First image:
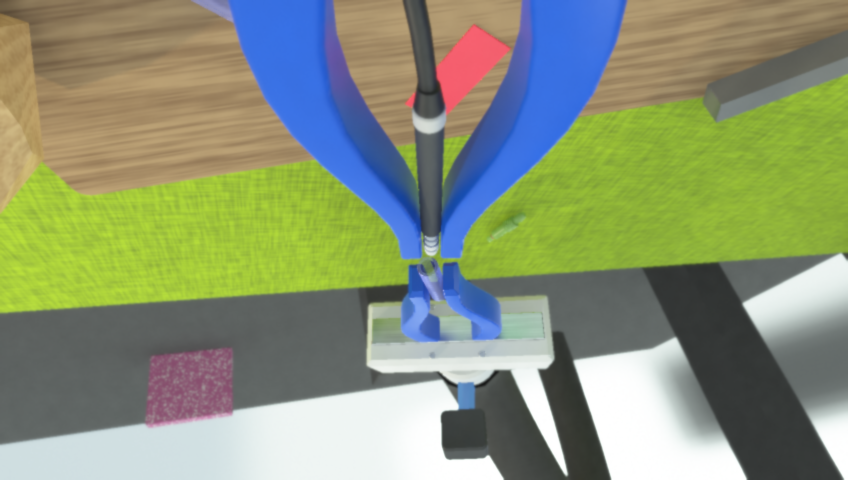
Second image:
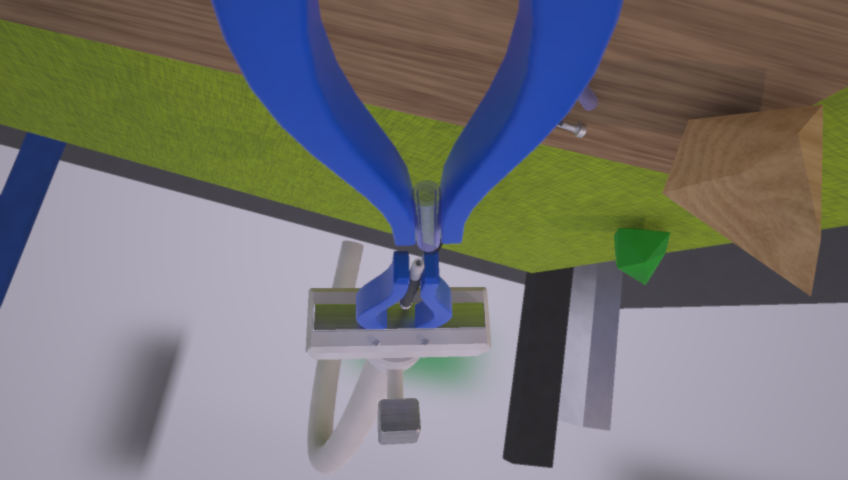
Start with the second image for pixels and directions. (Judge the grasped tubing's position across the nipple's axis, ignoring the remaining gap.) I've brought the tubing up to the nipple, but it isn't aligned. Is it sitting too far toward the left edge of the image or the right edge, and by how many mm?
The right edge, 1.0 mm
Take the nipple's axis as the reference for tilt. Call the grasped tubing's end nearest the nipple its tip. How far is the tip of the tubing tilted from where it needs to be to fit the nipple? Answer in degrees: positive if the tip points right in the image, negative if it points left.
+7°
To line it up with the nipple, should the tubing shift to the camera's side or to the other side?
the camera's side
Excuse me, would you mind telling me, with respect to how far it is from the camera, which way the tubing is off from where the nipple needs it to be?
Too far from the camera
